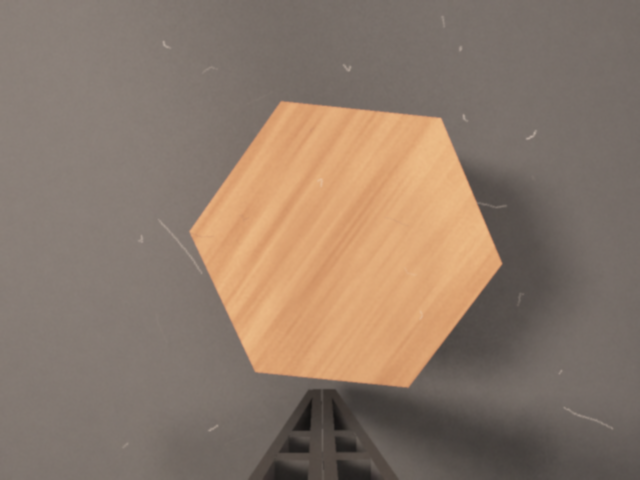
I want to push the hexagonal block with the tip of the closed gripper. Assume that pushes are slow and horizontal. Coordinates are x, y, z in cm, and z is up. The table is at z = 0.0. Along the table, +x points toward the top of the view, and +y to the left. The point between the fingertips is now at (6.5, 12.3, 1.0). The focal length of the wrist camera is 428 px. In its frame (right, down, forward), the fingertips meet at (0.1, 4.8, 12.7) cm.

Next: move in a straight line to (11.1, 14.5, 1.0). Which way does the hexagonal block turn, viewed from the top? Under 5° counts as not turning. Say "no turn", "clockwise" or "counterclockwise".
clockwise
